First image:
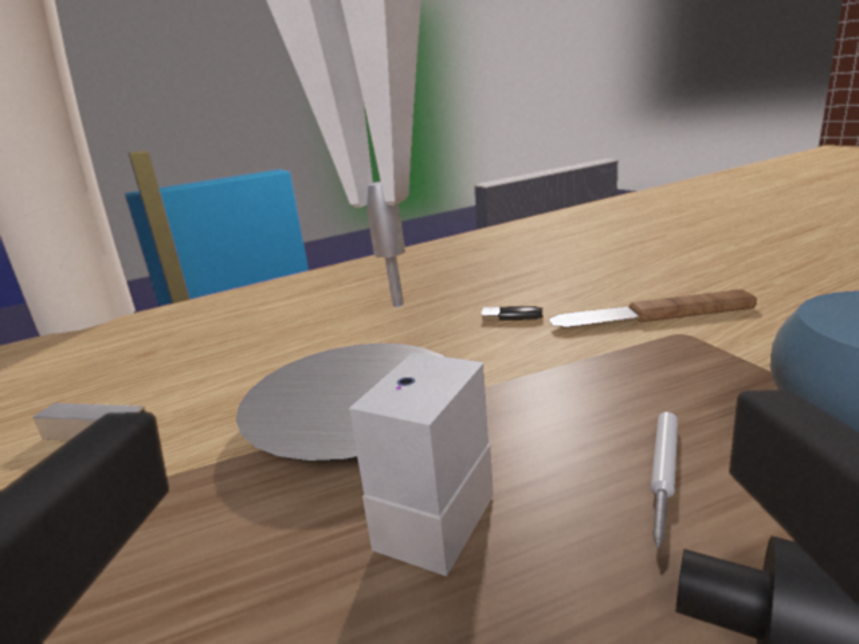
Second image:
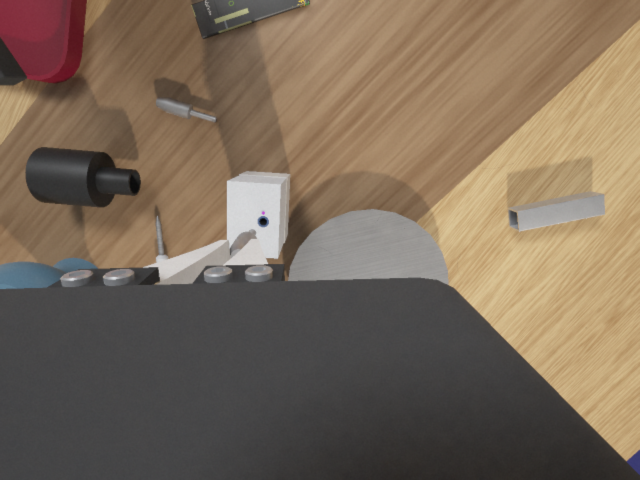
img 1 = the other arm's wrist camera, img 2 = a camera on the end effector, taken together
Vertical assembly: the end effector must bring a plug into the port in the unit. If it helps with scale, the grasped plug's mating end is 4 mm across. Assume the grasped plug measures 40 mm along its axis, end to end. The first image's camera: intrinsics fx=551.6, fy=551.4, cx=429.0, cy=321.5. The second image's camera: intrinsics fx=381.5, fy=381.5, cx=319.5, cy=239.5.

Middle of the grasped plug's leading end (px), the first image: (398, 306)
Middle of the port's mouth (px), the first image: (406, 381)
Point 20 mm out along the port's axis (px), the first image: (399, 329)
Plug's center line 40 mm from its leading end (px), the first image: (378, 183)
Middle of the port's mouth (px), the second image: (263, 221)
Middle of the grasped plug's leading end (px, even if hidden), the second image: (252, 232)
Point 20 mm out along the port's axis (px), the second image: (257, 229)
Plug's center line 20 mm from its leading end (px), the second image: (246, 243)
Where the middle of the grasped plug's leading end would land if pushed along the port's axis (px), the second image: (261, 220)
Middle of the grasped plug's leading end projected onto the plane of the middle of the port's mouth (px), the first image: (407, 382)
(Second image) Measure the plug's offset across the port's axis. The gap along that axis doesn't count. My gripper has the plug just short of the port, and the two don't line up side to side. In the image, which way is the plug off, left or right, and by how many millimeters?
Left, 1.0 mm
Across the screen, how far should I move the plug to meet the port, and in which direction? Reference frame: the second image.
1.0 mm to the right
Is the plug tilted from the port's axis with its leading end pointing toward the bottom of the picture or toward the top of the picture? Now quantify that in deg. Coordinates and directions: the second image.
Up, 0.1°
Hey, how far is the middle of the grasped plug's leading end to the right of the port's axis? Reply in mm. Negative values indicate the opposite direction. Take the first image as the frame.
0.6
